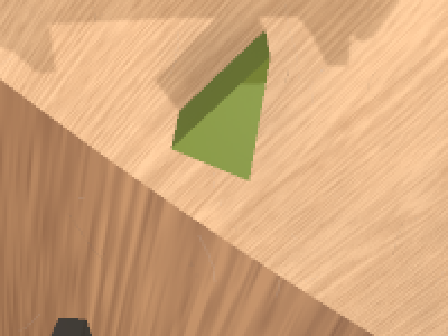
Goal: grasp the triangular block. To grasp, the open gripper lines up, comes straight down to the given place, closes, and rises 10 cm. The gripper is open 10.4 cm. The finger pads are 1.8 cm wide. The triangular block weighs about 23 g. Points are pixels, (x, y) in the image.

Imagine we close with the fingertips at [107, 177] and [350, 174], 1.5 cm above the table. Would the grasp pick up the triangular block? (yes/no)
no
